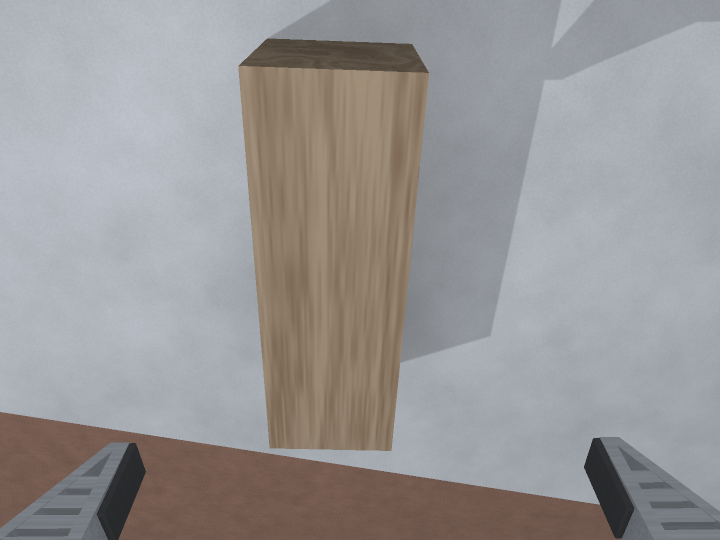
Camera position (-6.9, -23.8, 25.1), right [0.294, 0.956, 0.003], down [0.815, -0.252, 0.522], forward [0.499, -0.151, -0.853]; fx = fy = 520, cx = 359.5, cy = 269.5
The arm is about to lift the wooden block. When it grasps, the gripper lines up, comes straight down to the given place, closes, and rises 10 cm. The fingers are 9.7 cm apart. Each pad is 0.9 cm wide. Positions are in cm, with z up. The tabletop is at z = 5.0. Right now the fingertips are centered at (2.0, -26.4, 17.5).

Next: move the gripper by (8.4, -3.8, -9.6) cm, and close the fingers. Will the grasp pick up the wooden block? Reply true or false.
false
